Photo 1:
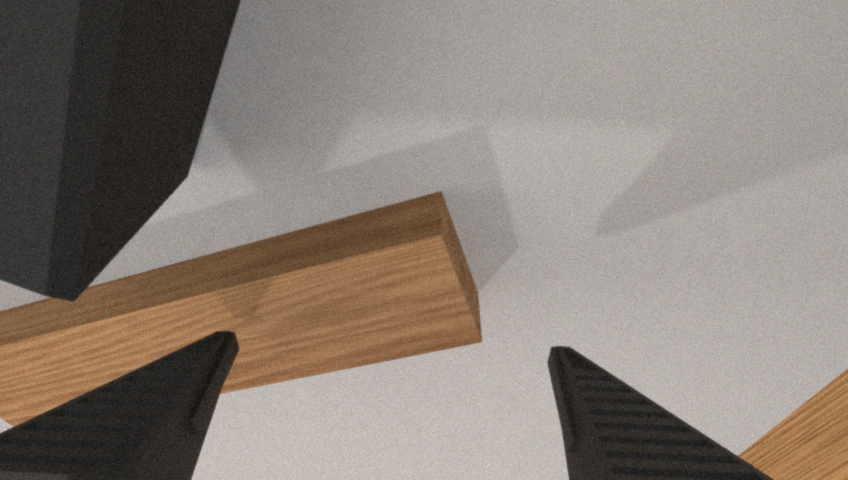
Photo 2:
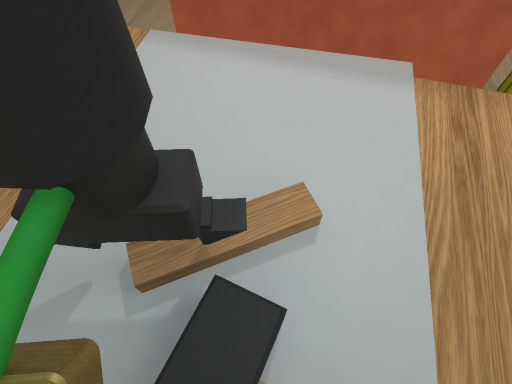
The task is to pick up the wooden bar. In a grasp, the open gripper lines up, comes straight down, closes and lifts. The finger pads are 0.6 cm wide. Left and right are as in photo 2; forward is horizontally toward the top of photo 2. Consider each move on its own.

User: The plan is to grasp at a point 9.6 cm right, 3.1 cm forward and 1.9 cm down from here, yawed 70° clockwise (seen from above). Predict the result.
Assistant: It's held firmly, and lifts cleanly.

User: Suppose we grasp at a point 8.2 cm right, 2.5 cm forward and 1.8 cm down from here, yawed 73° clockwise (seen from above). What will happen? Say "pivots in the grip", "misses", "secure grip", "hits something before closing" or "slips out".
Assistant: secure grip

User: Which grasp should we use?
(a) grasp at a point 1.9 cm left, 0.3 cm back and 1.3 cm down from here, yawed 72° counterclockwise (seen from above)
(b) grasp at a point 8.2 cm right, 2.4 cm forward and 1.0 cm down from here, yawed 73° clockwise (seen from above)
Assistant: (b)

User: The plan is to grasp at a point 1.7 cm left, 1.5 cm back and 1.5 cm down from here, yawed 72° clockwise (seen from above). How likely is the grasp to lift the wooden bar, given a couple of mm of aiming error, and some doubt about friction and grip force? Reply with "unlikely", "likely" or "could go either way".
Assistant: likely
